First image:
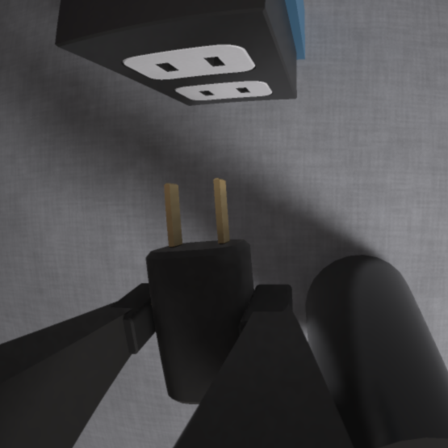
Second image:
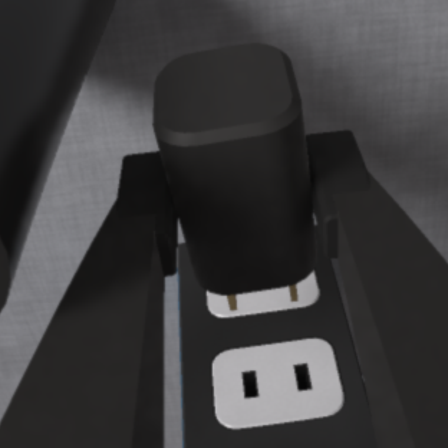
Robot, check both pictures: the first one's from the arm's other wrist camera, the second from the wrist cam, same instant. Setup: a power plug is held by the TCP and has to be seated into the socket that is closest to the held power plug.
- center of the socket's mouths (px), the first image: x=190, y=64
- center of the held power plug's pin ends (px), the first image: x=194, y=181
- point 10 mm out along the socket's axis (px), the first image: x=190, y=102
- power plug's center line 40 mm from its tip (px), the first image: x=210, y=339
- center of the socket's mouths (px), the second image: x=276, y=380
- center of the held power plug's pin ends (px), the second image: x=263, y=295
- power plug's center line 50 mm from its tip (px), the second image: x=225, y=97
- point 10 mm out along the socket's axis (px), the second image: x=273, y=354
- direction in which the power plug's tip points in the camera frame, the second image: [0.17, 0.75, 0.65]
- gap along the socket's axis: 29.6 mm
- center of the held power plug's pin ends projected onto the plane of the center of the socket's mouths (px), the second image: x=272, y=381
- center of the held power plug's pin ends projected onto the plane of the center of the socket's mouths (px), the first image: x=194, y=64

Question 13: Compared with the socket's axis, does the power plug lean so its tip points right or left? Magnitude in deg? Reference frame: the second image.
right, 3 degrees

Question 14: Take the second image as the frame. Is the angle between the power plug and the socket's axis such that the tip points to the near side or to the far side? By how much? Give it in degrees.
far side, 5 degrees

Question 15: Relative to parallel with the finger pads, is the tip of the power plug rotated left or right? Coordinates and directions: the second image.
right

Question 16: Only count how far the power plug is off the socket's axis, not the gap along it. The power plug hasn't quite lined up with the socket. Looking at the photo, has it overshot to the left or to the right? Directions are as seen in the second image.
It has overshot to the left.

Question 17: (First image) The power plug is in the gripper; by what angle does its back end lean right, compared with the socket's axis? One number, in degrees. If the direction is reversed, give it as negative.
1

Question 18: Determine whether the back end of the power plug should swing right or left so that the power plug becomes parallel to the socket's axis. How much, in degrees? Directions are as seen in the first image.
left, 1 degree
